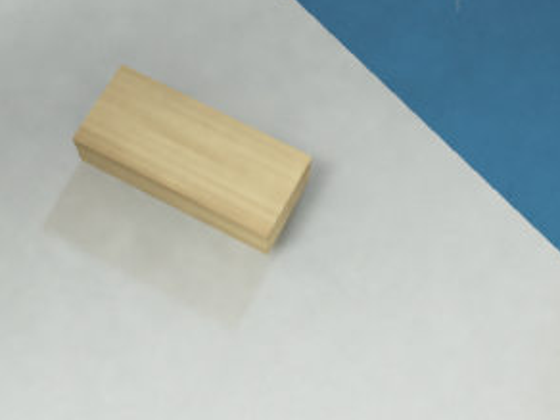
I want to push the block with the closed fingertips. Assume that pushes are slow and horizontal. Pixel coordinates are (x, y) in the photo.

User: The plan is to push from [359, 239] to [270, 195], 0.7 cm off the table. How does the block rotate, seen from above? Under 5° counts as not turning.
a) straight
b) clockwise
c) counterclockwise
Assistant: a
